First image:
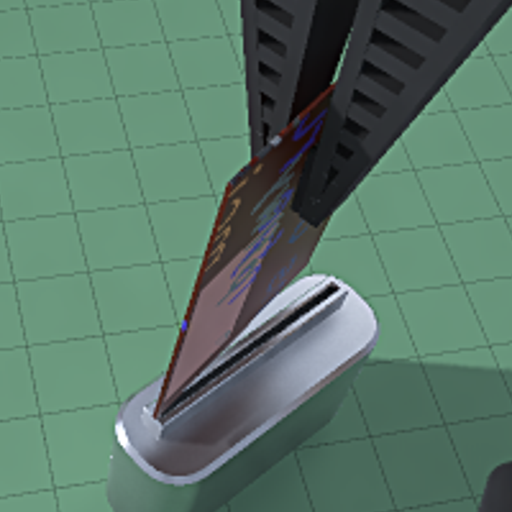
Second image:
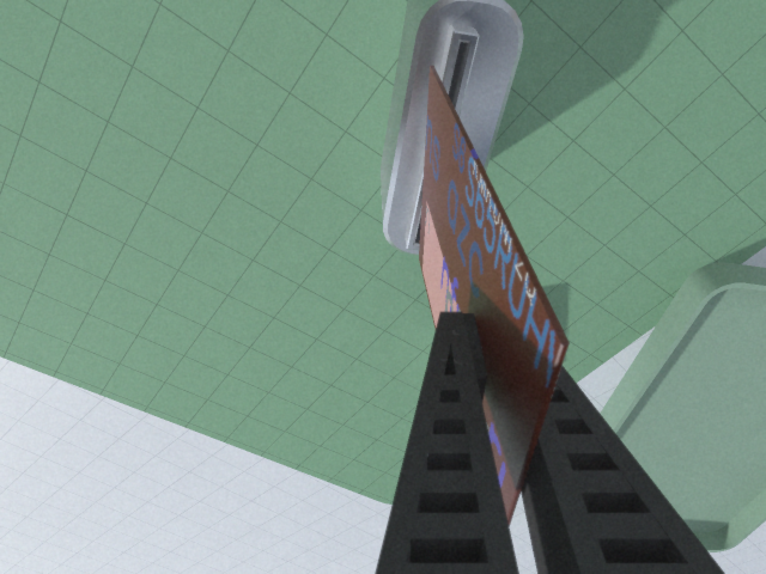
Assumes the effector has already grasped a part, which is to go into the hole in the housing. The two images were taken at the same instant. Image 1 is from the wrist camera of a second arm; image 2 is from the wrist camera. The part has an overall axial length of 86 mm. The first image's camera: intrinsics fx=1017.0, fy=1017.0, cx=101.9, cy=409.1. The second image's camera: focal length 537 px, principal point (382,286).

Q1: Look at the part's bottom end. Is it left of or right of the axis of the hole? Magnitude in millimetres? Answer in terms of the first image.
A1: 4.5 mm left

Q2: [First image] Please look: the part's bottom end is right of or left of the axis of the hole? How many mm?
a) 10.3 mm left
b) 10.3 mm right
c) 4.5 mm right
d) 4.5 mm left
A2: d

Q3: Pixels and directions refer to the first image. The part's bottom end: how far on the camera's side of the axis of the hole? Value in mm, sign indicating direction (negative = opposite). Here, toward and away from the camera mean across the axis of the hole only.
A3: 1.8

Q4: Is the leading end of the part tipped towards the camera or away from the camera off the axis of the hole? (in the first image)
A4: away

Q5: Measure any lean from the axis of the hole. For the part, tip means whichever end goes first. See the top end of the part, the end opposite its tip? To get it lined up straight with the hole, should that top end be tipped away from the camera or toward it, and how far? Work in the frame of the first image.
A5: Away from the camera, 3.7 degrees.

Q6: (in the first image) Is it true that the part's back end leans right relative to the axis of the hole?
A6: yes

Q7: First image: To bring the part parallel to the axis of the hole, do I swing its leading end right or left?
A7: right

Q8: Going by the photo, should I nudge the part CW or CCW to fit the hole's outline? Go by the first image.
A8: Nudge it 8.8° CW.
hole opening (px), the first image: (250,346)
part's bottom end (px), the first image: (232,338)
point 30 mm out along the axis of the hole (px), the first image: (278,270)
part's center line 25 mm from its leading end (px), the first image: (256,283)
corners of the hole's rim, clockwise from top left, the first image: (159,407), (330,284), (335,289), (164,413)
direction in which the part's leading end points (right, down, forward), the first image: [-0.08, 0.39, 0.92]
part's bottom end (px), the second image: (425,173)
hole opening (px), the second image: (438,155)
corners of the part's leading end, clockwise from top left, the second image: (429,71), (433,71), (421,254), (418,254)
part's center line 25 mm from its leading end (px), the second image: (442,228)
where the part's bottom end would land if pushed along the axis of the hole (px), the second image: (424,168)
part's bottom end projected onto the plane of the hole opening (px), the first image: (229,346)

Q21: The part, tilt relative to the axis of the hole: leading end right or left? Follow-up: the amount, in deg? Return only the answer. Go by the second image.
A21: 3.1° left

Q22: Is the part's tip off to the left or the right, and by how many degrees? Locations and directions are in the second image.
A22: The left, 3.1°

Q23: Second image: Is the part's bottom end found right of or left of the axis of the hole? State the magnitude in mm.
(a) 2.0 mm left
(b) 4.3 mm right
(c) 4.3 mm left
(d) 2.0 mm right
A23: c

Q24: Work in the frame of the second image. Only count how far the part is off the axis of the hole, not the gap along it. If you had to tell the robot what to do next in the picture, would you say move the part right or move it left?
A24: I'd say move it right.

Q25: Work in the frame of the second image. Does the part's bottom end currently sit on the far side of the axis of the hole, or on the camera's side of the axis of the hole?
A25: far side

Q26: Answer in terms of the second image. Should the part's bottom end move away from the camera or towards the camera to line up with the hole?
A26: towards
